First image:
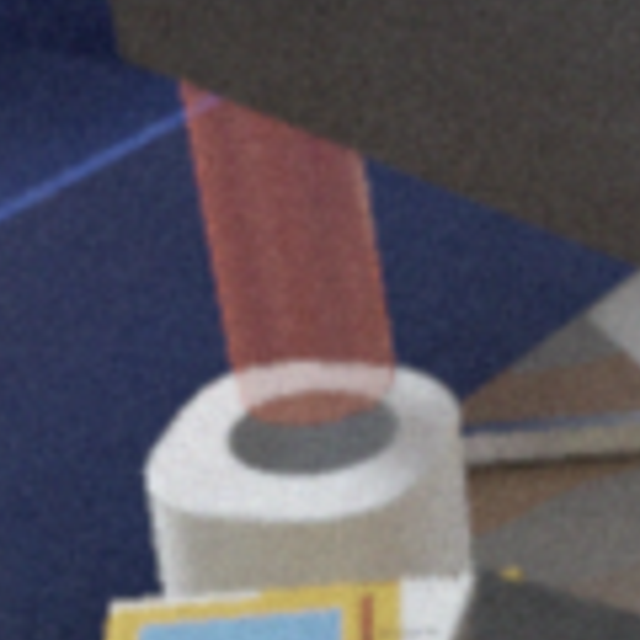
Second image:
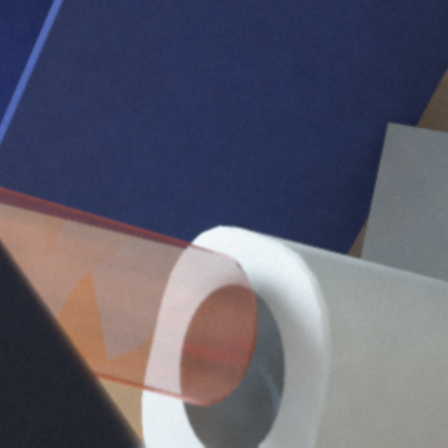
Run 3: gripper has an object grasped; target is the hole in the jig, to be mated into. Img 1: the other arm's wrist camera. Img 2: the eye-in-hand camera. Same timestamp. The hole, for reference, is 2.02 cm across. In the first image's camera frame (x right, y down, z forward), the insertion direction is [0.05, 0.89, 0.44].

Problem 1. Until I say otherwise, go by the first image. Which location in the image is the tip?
(318, 394)
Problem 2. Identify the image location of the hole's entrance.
(312, 432)
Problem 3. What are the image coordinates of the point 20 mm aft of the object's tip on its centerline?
(292, 238)
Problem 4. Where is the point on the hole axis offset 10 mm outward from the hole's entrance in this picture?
(303, 356)
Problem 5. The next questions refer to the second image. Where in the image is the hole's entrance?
(228, 369)
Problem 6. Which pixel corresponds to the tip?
(216, 329)
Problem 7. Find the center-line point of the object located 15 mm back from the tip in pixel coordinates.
(106, 298)
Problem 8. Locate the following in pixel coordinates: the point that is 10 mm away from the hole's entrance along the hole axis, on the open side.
(158, 353)
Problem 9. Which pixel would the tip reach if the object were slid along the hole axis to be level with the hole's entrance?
(234, 333)
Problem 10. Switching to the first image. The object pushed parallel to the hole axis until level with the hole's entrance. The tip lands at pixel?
(320, 413)
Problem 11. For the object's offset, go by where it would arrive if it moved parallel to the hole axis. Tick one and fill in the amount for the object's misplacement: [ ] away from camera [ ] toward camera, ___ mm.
Away from camera, 4.1 mm
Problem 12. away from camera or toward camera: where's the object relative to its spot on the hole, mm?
away from camera, 4.1 mm
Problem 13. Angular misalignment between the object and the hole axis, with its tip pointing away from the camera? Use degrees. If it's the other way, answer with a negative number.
-3
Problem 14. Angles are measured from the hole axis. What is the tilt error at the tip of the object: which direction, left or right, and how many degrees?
Right, 3°
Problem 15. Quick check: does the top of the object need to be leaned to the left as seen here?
No.
